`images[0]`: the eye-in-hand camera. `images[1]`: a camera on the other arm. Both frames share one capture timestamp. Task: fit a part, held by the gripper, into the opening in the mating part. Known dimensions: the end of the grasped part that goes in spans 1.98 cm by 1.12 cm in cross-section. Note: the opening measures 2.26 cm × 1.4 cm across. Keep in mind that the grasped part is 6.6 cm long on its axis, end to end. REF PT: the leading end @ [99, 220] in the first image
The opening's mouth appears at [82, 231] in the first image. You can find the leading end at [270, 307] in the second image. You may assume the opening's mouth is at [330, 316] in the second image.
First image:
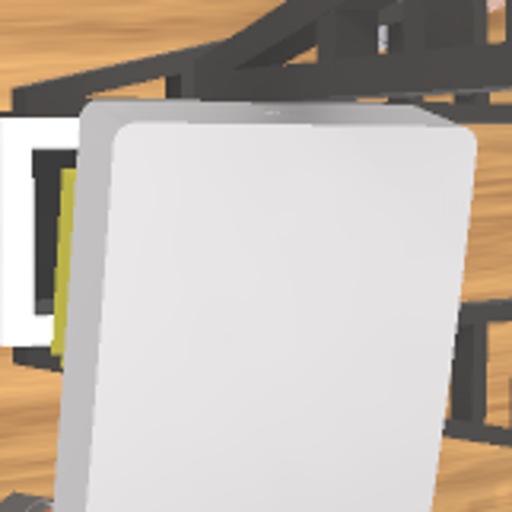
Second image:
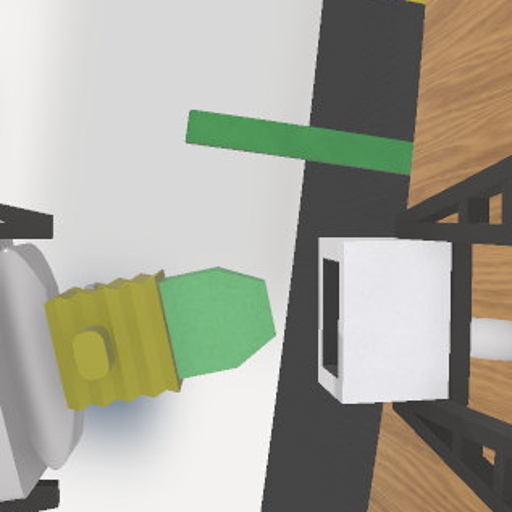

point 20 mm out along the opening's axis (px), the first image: [139, 237]
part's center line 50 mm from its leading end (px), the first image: [225, 335]
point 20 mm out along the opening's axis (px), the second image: [232, 318]
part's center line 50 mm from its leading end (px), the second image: [34, 353]
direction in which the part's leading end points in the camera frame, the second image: [0.98, -0.20, -0.01]
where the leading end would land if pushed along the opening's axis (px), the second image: [328, 306]
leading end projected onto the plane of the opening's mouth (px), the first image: [67, 217]

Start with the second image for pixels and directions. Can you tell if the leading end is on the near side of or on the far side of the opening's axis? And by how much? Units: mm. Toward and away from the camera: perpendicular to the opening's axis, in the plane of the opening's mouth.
far side, 2.0 mm

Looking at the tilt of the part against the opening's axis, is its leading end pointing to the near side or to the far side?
near side

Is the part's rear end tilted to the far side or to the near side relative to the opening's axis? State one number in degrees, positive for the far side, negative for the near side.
+7.7

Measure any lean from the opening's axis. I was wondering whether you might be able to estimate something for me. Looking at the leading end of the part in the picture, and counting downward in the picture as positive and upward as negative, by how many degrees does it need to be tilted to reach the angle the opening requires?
+11.0°

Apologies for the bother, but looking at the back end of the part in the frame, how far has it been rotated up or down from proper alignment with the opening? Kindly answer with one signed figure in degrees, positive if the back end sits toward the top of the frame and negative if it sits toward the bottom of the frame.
-11.0°

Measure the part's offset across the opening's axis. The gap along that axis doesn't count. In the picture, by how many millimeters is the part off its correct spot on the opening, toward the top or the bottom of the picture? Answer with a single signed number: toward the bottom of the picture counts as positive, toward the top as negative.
-2.2 mm
